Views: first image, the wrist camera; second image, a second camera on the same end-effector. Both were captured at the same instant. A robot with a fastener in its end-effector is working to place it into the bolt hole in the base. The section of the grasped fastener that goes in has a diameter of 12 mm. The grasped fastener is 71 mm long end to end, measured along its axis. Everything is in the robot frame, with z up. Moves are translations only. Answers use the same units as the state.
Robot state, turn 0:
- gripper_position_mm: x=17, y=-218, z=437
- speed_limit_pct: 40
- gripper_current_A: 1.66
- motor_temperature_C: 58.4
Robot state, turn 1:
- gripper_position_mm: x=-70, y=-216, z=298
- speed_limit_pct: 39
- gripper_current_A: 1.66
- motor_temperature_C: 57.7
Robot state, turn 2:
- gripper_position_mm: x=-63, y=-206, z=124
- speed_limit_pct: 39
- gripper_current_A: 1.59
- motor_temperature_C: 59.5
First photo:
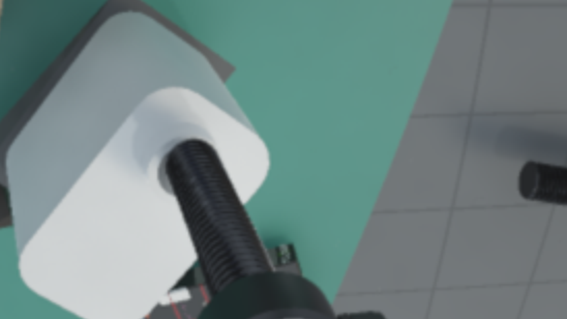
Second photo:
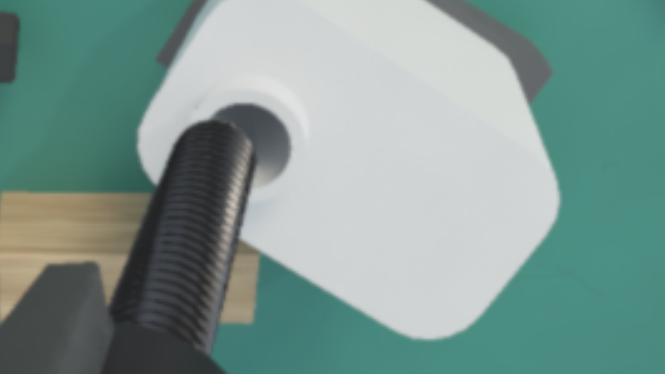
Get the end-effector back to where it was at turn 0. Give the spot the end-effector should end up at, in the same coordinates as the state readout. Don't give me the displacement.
x=17, y=-218, z=437
